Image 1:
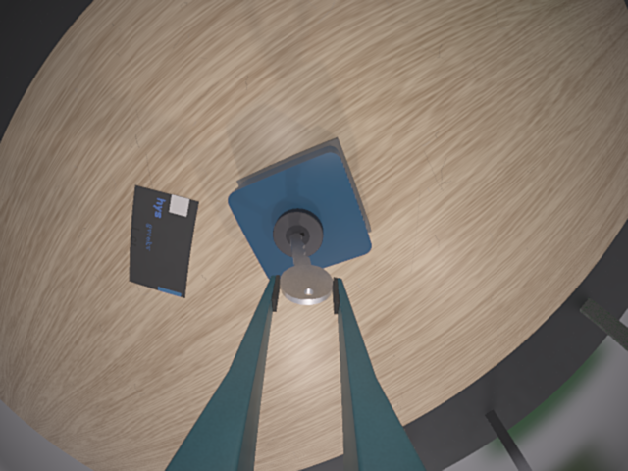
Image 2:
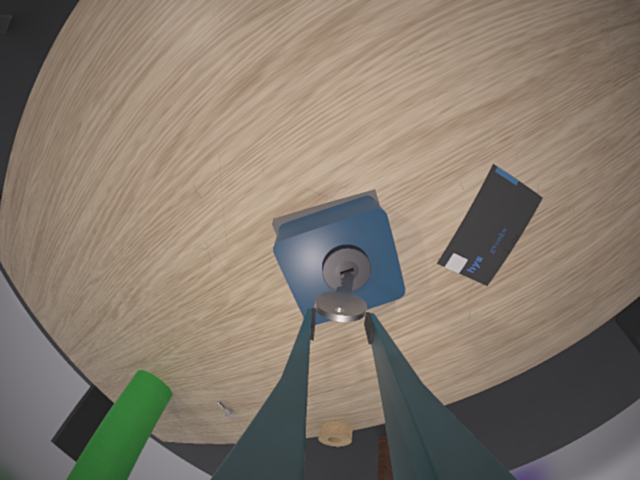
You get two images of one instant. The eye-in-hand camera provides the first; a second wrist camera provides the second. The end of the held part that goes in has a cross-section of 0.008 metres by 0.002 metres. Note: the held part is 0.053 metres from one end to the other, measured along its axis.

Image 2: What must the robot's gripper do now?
Tilt the held part's rear end 9° right and 11° away from the camera, pivoting on its leading end. Twist it 25° counterclockwise, as seen from its rear end. Move the held part 0.14 cm towards the camera. Then slide it straight in.
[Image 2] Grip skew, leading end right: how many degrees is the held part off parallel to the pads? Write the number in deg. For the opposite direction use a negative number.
9
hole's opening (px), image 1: [297, 236]
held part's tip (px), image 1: [296, 234]
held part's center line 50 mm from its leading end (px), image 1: [309, 296]
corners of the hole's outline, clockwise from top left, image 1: [290, 236], [303, 231], [305, 235], [291, 240]
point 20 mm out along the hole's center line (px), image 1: [293, 252]
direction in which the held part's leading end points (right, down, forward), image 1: [-0.16, -0.53, 0.83]
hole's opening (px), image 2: [347, 271]
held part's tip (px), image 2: [347, 273]
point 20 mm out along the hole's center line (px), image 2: [351, 289]
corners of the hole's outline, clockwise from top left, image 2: [339, 271], [353, 267], [354, 271], [340, 275]
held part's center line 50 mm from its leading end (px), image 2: [338, 314]
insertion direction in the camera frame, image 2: [-0.03, -0.38, 0.93]
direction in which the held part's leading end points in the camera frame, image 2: [0.17, -0.24, 0.96]
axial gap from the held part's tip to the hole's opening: 0.05 cm
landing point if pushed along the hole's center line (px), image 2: [347, 273]
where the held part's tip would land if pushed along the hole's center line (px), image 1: [296, 234]
